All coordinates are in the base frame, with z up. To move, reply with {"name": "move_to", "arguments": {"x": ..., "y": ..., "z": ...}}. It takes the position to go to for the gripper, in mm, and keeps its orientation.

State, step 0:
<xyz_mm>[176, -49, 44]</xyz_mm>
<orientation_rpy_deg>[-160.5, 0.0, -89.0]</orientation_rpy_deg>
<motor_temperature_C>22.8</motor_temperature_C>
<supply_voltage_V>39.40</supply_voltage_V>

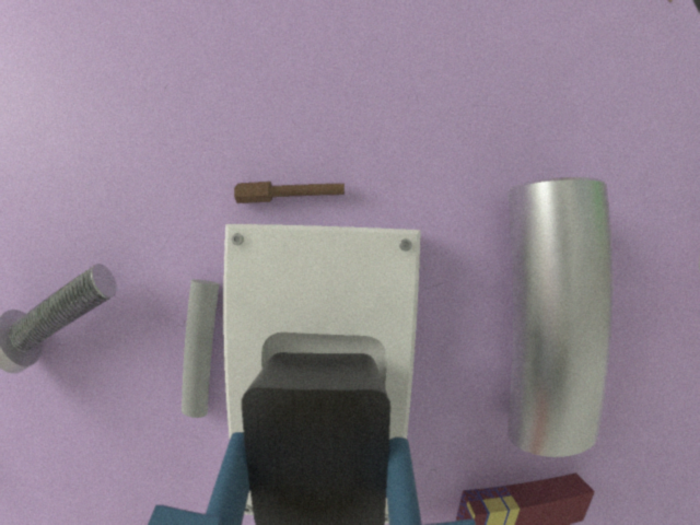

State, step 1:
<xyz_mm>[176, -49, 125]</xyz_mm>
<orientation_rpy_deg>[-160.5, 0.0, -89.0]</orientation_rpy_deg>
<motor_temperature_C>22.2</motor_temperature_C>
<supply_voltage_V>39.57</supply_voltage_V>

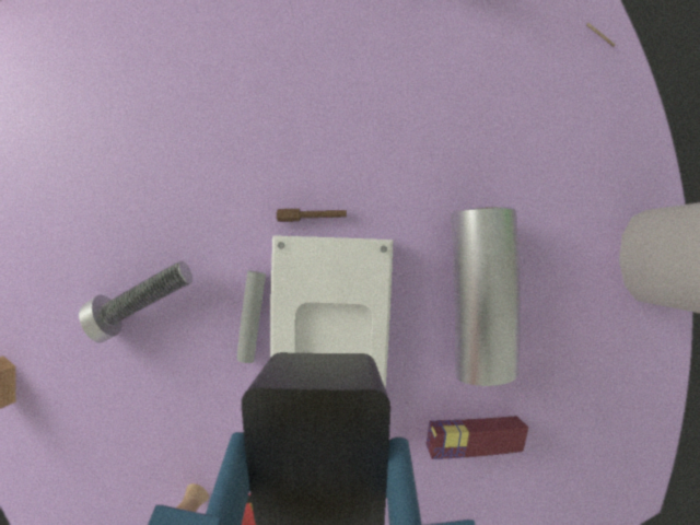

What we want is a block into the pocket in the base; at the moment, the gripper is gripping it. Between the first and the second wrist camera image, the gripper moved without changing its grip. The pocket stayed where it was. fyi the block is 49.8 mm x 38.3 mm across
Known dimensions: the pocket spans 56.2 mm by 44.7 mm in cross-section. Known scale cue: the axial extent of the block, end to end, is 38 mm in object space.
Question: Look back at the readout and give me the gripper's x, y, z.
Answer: [176, -49, 125]
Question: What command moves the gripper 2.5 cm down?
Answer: {"name": "move_to", "arguments": {"x": 176, "y": -49, "z": 100}}
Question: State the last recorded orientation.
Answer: [-160.5, 0.0, -89.0]
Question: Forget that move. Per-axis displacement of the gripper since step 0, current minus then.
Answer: [0, 0, 81]
